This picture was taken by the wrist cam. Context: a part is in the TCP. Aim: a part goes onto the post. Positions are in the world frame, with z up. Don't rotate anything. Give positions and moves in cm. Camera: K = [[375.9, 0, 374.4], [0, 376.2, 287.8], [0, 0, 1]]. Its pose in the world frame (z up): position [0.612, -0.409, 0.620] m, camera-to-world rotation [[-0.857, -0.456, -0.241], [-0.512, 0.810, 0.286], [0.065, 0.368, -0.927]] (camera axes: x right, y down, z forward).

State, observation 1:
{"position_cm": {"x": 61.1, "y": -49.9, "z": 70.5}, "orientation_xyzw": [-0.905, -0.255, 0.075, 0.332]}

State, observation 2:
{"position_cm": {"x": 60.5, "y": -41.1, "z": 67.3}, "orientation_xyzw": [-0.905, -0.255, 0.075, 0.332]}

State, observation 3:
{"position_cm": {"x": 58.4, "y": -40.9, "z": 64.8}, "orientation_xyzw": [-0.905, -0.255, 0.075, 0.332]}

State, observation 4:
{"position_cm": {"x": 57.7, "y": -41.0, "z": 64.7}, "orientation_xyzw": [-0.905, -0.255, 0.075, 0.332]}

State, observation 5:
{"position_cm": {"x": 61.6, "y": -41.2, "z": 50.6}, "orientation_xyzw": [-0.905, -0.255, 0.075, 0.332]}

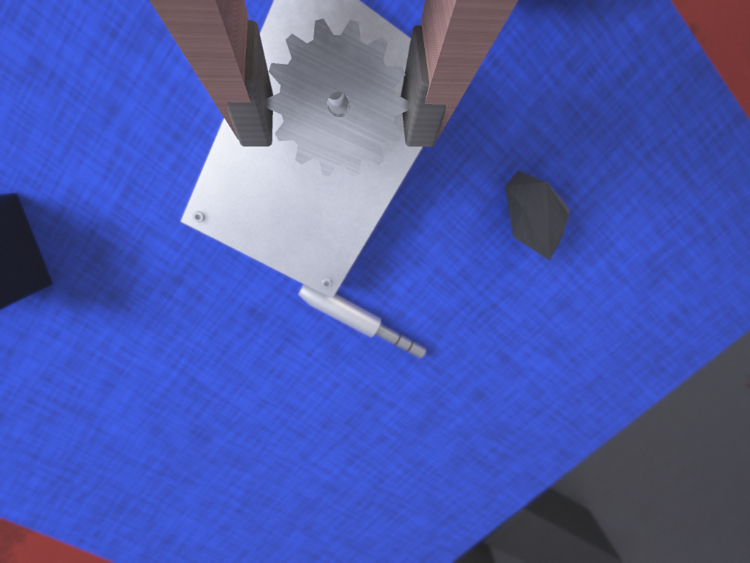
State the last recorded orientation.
[-0.905, -0.255, 0.075, 0.332]
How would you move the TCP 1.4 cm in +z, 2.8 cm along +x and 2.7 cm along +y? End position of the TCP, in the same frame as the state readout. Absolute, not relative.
{"x": 64.4, "y": -38.5, "z": 52.0}
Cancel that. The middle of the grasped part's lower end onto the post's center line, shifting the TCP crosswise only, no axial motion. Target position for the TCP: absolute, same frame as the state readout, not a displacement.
{"x": 61.9, "y": -41.5, "z": 50.6}
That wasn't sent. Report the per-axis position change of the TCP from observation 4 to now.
{"x": 3.9, "y": -0.2, "z": -14.1}
